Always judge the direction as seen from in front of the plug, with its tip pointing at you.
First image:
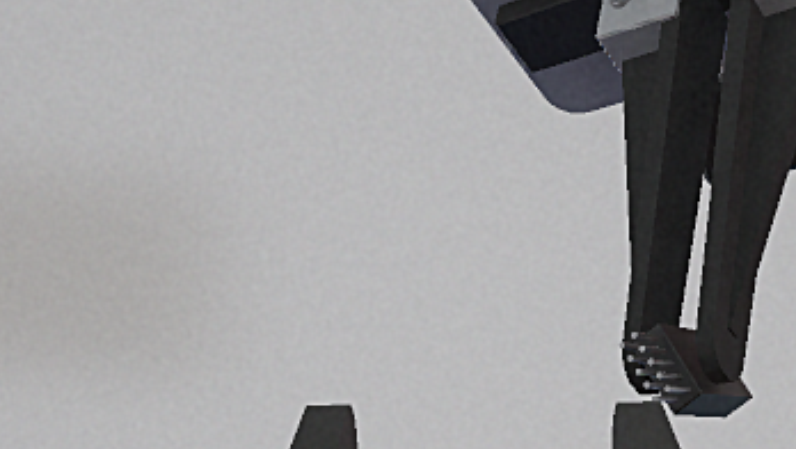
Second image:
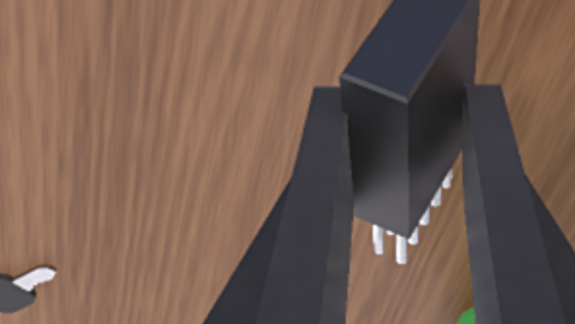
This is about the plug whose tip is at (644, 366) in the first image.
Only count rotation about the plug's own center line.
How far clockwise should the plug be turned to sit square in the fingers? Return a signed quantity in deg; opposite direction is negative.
27
